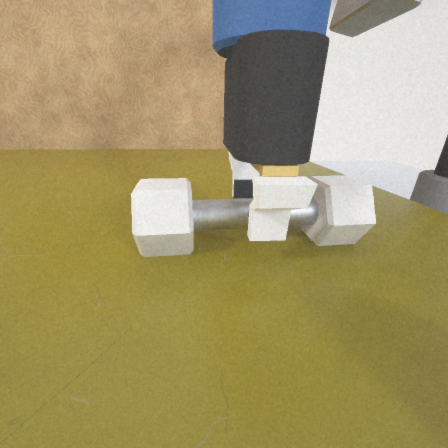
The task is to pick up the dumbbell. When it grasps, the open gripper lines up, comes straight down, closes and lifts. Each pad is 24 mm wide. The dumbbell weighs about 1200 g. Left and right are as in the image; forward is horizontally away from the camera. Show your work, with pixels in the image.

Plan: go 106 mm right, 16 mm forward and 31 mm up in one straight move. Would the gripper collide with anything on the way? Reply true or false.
Path of the gripper's tip: (253, 213) to (382, 173)
Height above the table: 26 mm to 57 mm
Nothing is in the way.
Answer: false
